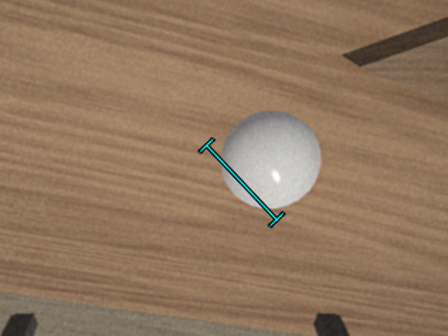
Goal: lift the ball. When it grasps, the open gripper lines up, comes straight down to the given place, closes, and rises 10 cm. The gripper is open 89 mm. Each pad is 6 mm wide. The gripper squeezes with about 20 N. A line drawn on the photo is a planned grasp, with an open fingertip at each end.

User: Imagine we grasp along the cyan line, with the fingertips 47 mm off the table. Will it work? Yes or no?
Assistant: No
